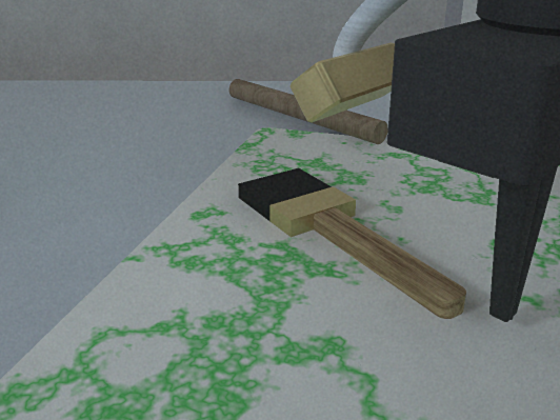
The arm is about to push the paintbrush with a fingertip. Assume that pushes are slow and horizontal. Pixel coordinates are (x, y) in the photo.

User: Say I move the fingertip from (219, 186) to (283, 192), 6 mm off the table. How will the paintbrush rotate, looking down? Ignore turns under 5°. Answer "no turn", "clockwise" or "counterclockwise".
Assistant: clockwise
